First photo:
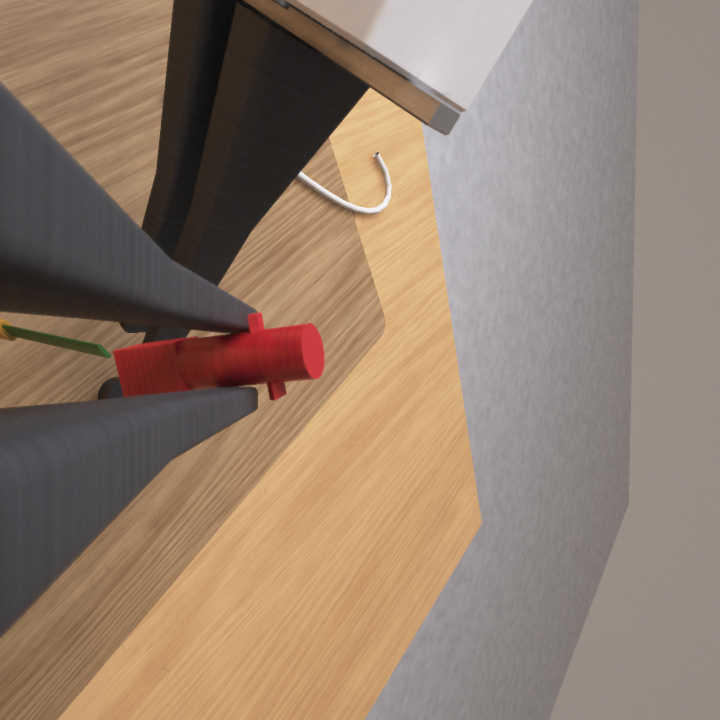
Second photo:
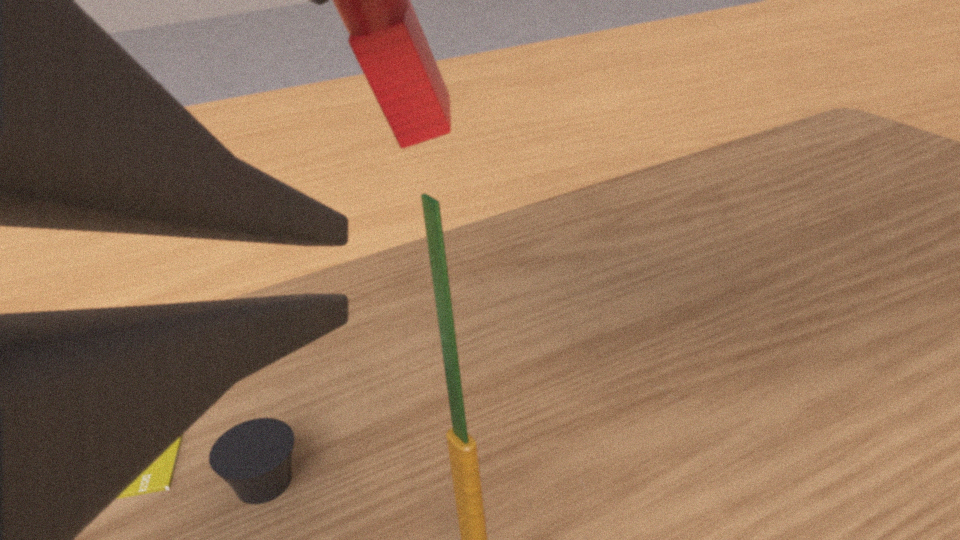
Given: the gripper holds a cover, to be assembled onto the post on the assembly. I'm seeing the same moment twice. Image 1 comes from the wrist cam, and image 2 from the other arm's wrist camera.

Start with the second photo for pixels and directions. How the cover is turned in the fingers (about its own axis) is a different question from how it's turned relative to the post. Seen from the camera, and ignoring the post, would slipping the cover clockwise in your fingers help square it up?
Yes

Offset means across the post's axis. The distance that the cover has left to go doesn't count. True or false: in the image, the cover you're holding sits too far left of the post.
False

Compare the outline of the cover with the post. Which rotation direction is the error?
Clockwise

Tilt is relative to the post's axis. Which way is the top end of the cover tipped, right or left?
It's tipped left.

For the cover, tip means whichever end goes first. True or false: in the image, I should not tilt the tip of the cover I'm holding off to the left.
False

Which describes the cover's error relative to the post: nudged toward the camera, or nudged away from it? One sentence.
It's nudged away from the camera.

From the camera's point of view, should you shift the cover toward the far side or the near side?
The near side

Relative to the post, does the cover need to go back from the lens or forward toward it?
Forward toward the lens, 4 mm.

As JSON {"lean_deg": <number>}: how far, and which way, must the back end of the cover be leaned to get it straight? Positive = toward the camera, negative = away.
{"lean_deg": -9}

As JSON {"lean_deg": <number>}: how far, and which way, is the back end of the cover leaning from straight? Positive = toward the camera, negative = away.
{"lean_deg": 9}

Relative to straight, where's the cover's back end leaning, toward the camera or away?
It's leaning toward the camera.
